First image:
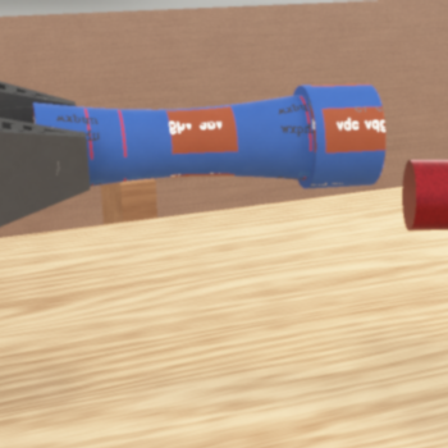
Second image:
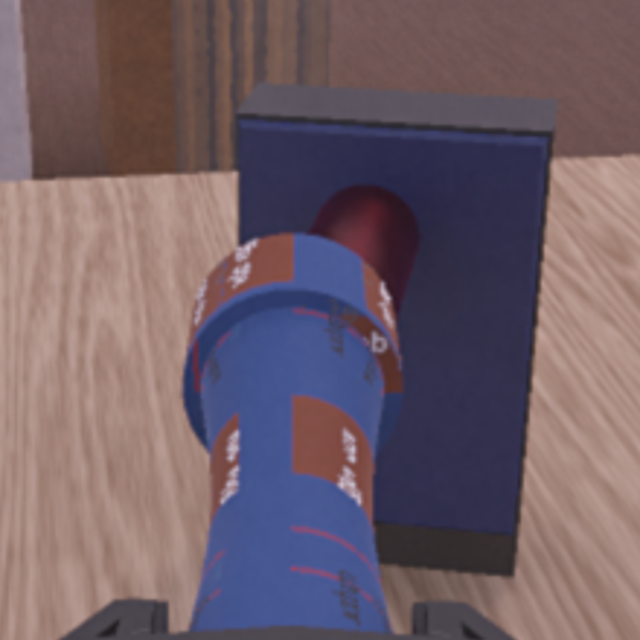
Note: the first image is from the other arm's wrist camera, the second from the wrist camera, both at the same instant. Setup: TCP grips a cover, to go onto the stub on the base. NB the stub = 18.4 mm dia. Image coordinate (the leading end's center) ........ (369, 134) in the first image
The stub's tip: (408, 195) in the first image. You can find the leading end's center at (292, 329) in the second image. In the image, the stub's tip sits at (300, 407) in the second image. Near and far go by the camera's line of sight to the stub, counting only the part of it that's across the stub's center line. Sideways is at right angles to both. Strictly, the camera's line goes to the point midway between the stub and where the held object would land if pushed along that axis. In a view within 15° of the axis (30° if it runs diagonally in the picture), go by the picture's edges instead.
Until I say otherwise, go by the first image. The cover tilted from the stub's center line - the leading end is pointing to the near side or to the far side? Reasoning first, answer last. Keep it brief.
If it were straight, the cover would be seen about 80° from end-on
It's seen about 71° from end-on
Its rear end leans 80 - 71 = 9° to the near side, so its leading end points to the far side
Answer: Far side
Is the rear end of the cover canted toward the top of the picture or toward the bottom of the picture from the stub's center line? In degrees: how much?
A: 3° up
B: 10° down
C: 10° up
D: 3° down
D
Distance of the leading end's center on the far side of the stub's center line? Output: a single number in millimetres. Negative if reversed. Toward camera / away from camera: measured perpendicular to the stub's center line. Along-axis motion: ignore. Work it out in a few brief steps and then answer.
The first image: leading end at (369, 134), stub at (408, 195)
The second image: leading end at (292, 329), stub at (300, 407)
Let g be the gap along the axis, d the offset away from the first image's camera, and s the offset downward in the first image
s ≈ -15.3 mm
In the first image it looks 10.0 mm out along the axis: 0.98 g + 0.2 d + 0.01 s = 10.0
In the second image it looks -4.3 mm across the axis (right is positive): -0.8 d + 0.6 s = -4.3
Solving: g = 11.6 mm, d = -6.1 mm
Answer: -6.1
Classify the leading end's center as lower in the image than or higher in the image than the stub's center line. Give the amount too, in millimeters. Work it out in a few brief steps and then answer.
Leading end at (369, 134), stub at (408, 195)
Gap along the axis ≈ 11.6 mm
Pushed straight on, it lands at (414, 135)
Its miss has a component of 60.3 px toward the top of the picture
Scale that way ≈ 3.94 px/mm
Offset = 60.3 / 3.94 = 15.3 mm
Answer: Higher, 15.3 mm
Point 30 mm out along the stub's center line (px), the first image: (294, 195)
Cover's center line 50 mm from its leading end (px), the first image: (171, 143)
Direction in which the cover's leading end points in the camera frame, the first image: [0.95, -0.10, 0.29]
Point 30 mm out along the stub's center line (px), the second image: (258, 518)
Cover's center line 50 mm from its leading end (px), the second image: (291, 539)
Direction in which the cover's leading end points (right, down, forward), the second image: [0.00, -0.47, 0.88]
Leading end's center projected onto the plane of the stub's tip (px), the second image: (308, 294)
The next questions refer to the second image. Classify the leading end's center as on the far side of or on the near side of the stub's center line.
Near side
